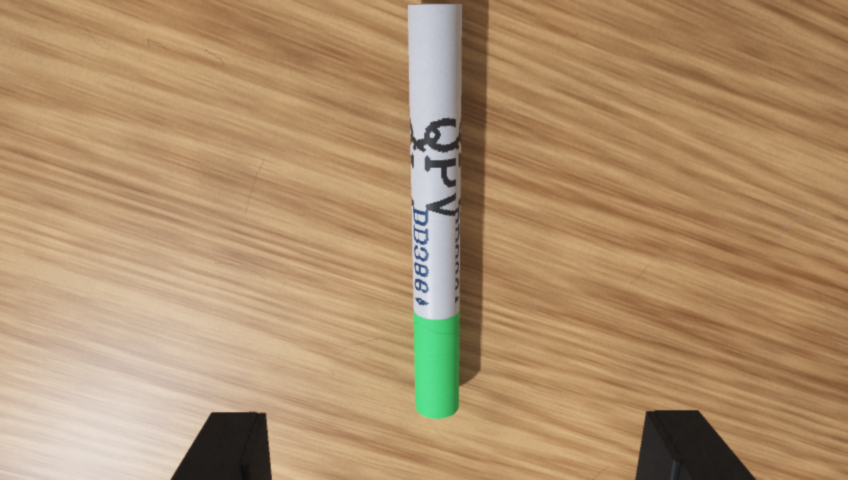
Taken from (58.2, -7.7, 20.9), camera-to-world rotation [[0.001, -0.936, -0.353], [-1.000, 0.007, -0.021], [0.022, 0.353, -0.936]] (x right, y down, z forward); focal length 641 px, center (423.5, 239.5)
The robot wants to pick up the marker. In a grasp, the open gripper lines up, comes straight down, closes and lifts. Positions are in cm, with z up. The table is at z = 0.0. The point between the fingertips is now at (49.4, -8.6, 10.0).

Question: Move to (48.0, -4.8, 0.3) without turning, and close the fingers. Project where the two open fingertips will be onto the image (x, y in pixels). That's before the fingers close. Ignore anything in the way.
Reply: (219, 303) and (437, 303)

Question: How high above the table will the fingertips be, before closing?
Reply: 0.3 cm

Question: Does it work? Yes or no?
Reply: No

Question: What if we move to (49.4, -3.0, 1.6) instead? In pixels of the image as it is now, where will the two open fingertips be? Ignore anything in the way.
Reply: (149, 284) and (384, 284)

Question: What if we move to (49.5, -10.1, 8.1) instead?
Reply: (347, 393) and (672, 392)

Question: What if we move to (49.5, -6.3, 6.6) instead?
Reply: (205, 361) and (506, 360)

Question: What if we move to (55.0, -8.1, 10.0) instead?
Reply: (214, 192) and (647, 194)
